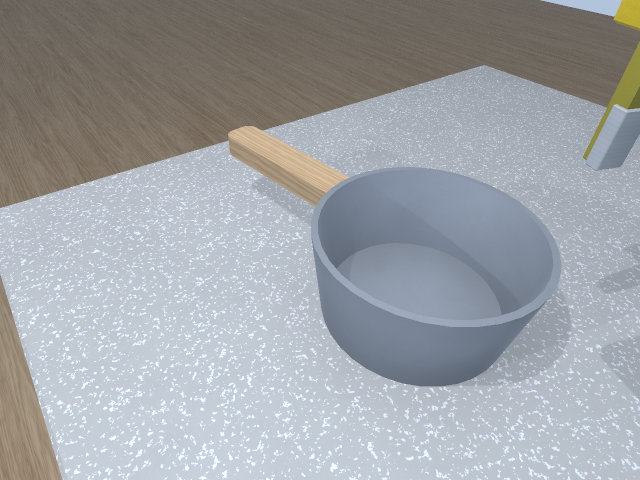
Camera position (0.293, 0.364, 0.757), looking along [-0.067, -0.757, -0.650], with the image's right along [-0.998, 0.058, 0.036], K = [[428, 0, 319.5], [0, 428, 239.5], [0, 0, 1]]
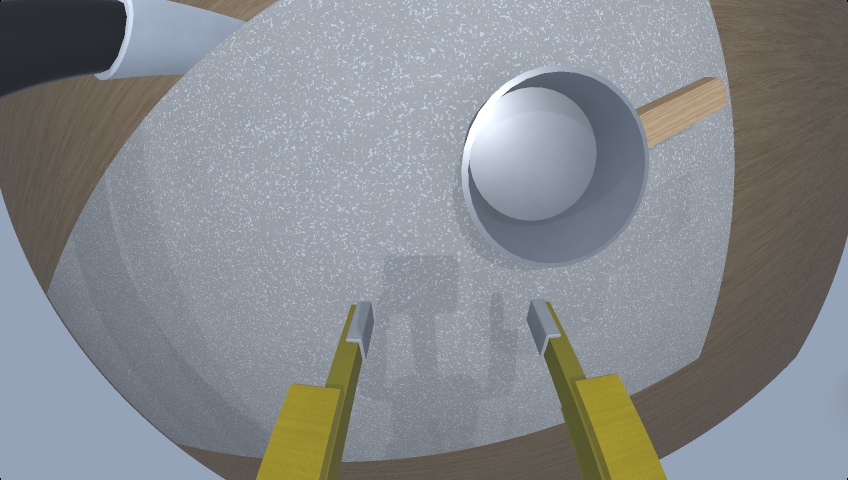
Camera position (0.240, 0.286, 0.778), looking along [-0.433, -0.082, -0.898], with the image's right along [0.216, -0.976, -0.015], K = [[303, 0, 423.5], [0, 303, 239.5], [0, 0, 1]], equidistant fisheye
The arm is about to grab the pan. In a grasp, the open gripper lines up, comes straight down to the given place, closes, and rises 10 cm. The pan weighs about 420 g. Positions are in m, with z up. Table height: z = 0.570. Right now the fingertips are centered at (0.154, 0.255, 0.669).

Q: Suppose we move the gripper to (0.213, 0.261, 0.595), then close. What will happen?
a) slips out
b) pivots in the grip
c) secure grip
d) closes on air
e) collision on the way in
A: c

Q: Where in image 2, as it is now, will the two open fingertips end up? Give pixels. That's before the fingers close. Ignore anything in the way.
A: (397, 155) and (516, 156)

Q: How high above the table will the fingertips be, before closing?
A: 0.025 m
